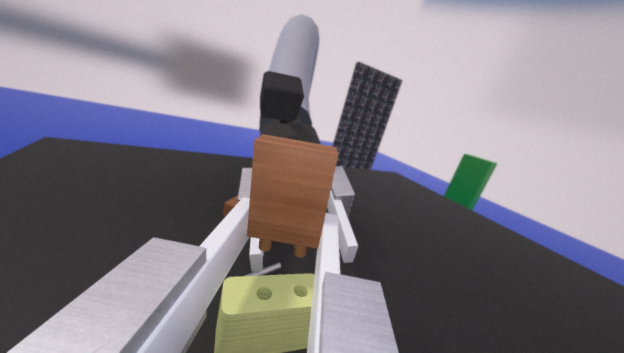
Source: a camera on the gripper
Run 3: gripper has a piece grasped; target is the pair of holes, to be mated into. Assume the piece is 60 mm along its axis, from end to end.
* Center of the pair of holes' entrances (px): (283,292)
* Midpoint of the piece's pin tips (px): (282,250)
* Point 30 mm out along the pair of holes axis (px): (296,243)
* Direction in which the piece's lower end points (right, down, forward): [-0.17, 0.92, 0.35]
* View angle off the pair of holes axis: 43.8 degrees
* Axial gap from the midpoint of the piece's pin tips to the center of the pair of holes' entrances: 14.9 mm
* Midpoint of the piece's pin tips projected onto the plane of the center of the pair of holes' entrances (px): (276,272)
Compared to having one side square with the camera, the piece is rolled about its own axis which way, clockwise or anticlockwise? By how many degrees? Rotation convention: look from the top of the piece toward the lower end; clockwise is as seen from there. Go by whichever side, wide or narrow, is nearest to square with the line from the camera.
Clockwise, 4.4 degrees
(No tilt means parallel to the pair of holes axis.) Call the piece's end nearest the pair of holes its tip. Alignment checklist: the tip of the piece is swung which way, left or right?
right
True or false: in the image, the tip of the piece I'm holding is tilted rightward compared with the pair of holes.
True
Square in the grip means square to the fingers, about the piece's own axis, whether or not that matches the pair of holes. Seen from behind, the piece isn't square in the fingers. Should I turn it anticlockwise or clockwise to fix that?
clockwise
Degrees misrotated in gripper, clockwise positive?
-2.2°
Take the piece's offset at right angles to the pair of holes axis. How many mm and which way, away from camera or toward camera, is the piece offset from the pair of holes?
11.9 mm away from the camera.
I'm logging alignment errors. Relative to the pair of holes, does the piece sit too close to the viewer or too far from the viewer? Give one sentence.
It sits too far from the viewer.
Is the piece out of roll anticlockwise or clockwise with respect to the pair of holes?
Clockwise
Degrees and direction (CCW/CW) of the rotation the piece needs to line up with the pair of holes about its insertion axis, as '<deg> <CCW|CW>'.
20.6 CCW
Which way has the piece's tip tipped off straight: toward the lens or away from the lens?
Away from the lens, by 2.1°.
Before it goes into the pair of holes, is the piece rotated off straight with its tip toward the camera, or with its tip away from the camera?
It's rotated with its tip away from the camera.
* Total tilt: 5.0 degrees
